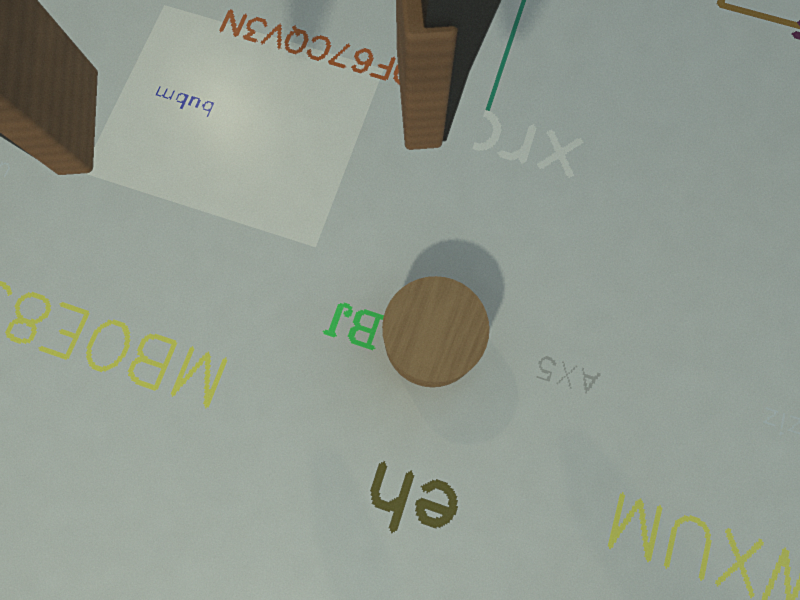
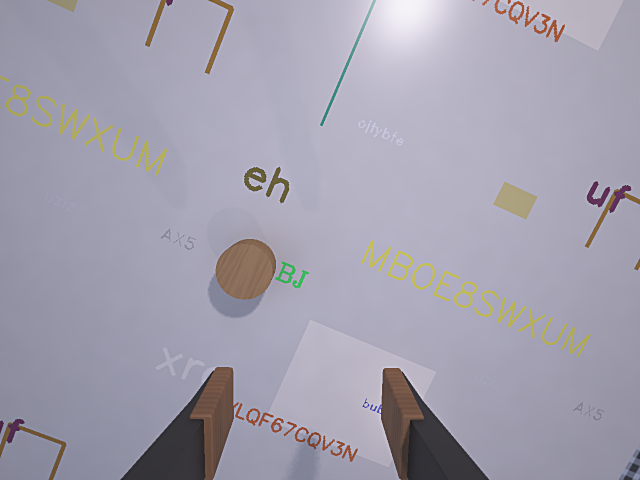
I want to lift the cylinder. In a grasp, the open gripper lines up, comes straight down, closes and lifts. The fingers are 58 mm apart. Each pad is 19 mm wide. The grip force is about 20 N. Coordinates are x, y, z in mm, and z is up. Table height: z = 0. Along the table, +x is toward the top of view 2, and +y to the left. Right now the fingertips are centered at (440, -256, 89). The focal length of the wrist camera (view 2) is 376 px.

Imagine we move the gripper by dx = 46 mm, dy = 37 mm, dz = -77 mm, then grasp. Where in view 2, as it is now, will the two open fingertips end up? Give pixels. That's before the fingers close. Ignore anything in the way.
(193, 248) and (294, 249)

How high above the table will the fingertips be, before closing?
12 mm

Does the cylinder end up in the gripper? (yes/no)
yes

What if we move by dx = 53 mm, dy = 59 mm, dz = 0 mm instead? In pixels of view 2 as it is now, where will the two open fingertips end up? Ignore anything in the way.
(67, 261) and (226, 263)
